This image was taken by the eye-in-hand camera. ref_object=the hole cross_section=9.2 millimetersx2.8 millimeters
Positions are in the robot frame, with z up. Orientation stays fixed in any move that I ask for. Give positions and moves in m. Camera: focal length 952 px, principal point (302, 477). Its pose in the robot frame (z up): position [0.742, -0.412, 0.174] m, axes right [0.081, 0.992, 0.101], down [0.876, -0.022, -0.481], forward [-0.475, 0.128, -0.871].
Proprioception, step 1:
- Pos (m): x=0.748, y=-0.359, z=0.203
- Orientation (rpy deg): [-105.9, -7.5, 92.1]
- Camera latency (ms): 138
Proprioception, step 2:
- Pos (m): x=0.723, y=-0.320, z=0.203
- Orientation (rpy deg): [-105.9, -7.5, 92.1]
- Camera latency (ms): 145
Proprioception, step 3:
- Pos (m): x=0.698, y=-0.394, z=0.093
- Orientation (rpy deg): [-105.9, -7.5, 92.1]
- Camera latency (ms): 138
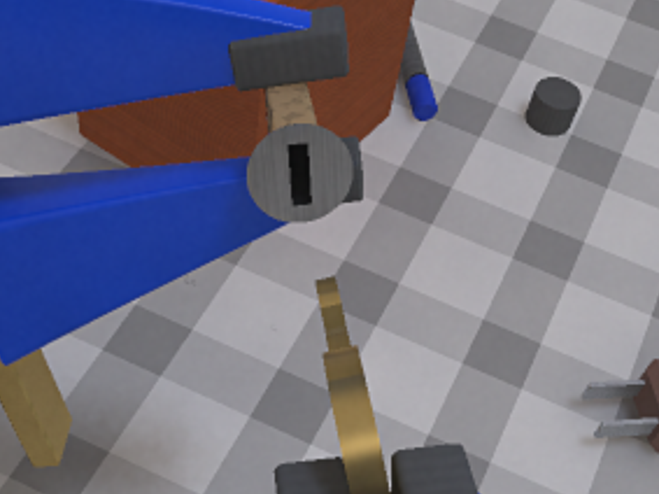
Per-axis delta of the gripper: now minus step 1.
x=-0.050, y=-0.035, z=-0.110
